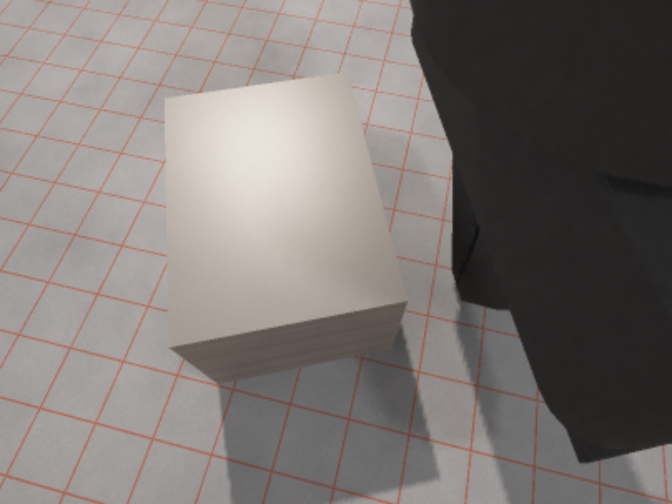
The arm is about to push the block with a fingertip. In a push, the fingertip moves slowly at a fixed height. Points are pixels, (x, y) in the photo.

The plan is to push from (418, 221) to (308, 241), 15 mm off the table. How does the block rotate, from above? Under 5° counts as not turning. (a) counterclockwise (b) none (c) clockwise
b
